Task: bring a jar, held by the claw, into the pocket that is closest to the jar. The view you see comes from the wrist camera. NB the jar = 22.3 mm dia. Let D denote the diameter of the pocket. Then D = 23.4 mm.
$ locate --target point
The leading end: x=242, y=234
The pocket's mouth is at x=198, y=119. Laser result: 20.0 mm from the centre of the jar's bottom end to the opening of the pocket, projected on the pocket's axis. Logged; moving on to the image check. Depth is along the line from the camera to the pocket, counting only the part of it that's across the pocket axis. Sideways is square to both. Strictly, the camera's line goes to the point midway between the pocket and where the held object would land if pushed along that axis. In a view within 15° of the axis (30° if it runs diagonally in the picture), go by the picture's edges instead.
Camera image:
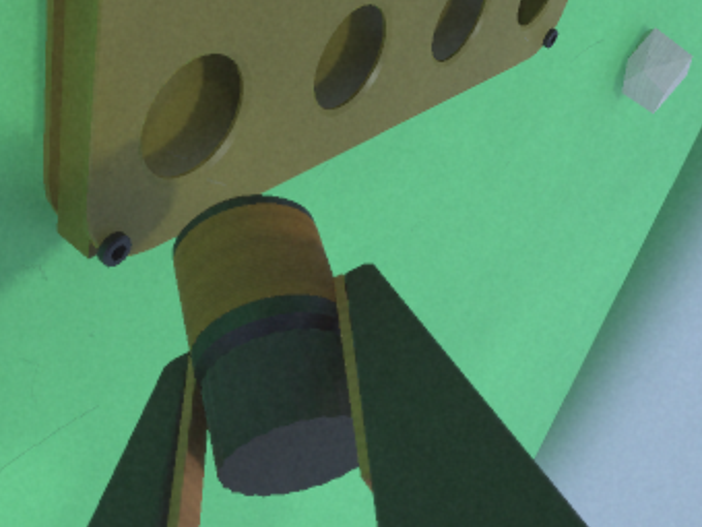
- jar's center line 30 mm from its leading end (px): x=289, y=414
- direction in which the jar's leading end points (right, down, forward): [-0.22, -0.71, 0.67]
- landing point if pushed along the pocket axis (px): x=156, y=172
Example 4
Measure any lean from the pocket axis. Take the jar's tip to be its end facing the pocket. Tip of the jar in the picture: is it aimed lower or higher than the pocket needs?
higher
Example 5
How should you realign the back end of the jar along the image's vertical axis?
Tilt it up
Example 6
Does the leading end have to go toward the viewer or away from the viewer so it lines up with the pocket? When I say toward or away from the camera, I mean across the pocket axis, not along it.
away
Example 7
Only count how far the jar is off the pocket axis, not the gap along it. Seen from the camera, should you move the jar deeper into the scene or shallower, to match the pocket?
Deeper
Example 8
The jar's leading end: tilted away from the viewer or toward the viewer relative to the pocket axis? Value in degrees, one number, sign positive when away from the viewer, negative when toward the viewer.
18
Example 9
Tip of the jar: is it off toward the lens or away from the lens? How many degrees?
Away from the lens, 18°
